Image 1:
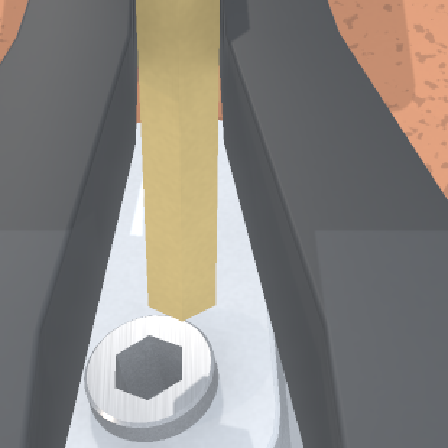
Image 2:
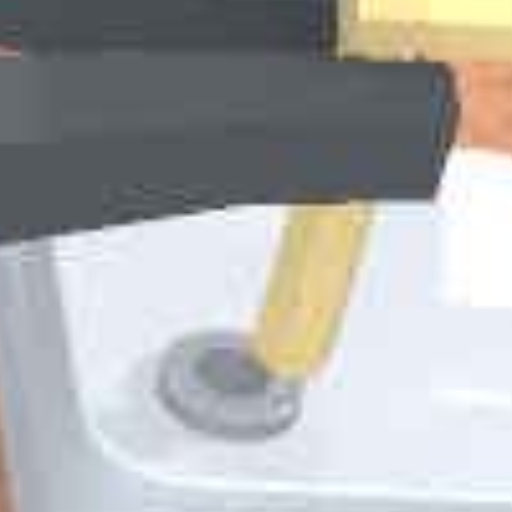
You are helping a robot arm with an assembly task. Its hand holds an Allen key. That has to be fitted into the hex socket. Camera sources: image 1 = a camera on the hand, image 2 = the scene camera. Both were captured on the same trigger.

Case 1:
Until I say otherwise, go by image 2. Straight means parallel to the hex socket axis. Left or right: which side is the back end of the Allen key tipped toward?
Right
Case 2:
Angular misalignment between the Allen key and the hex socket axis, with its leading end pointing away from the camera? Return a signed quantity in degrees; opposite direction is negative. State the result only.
+9.1
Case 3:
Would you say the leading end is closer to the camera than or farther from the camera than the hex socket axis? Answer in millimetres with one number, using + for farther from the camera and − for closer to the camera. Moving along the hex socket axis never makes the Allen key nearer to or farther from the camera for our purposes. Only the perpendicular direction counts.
-4.0
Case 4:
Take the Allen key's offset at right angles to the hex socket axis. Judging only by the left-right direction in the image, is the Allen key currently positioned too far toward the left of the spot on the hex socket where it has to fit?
No
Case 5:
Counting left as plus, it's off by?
-5.4 mm
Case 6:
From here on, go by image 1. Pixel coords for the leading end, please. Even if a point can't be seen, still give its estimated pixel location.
[181, 293]
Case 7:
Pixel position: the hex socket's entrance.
[148, 366]
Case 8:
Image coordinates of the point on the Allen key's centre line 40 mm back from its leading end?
[178, 21]
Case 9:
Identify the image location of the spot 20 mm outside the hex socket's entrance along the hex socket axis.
[114, 252]
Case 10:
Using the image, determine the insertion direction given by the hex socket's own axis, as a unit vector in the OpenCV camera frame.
[0.16, 0.80, 0.58]
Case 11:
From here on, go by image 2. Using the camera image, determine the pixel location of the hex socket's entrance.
[233, 373]
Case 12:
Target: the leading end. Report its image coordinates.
[289, 353]
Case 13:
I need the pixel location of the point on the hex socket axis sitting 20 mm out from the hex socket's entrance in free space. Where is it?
[268, 227]
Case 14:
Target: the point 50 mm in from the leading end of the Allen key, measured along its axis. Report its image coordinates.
[387, 22]
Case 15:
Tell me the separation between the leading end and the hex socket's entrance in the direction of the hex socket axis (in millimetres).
7.5 mm
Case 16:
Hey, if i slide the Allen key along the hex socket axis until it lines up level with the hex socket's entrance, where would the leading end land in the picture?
[276, 406]
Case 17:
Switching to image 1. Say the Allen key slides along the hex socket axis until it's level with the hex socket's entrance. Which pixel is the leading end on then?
[192, 333]
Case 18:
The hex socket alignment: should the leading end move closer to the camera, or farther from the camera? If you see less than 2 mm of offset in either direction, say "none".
Closer
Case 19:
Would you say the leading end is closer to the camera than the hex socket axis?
No
